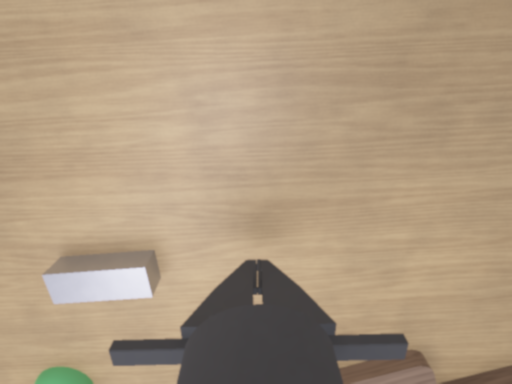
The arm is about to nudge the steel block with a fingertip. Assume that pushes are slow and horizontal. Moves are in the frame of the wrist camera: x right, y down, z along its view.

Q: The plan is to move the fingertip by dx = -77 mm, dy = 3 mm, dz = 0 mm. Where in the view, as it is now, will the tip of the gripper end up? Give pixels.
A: (130, 266)

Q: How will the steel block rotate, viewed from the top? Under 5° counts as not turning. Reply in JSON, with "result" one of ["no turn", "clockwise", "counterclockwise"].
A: {"result": "counterclockwise"}
